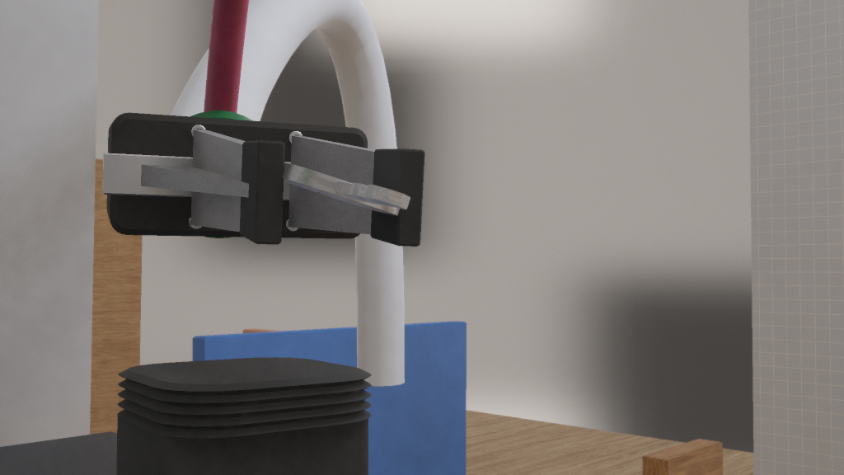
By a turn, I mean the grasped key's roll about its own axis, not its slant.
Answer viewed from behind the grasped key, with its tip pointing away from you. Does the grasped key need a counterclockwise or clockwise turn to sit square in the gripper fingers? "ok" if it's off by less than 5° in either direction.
Clockwise
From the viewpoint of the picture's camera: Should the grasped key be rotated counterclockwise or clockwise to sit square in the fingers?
Counterclockwise
